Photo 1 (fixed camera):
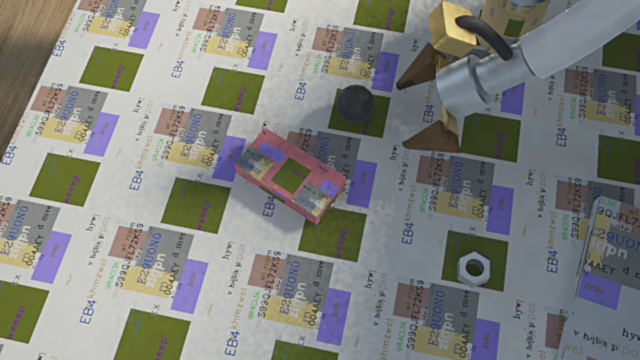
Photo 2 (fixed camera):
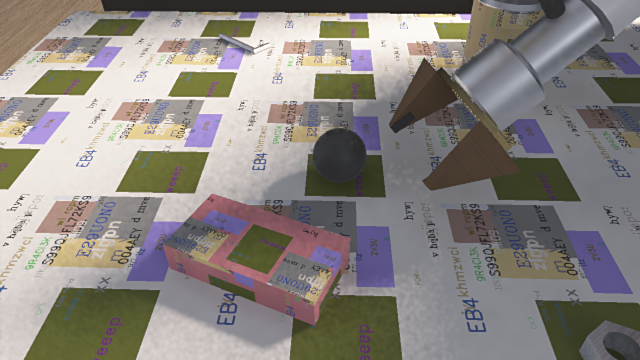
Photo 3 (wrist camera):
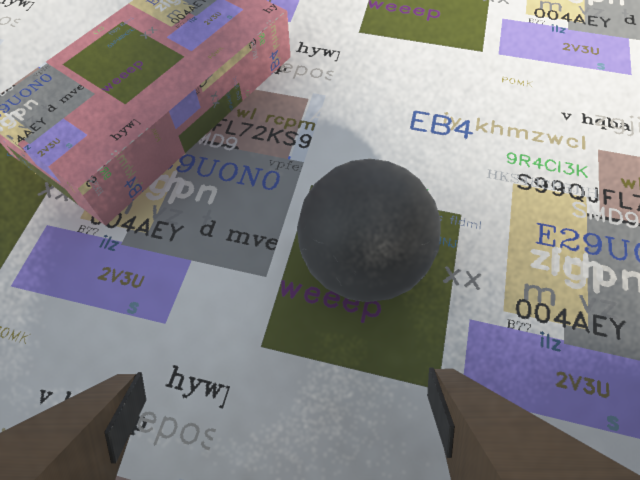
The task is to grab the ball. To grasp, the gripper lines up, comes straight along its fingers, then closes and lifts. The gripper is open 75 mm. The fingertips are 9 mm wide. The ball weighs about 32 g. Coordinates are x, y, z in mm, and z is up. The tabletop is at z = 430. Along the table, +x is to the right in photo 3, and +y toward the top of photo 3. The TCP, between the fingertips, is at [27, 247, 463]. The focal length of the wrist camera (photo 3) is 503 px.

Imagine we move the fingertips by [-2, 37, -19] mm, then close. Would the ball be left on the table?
Yes

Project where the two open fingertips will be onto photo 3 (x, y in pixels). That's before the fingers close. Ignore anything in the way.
[176, 285] and [401, 281]

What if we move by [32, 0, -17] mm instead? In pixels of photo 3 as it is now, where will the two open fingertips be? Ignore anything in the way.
[270, 398] and [526, 394]

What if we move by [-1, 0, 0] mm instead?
[139, 386] and [422, 381]

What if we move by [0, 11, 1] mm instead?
[150, 344] and [424, 339]

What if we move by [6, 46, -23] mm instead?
[205, 266] and [419, 263]

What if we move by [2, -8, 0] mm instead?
[147, 415] and [438, 411]
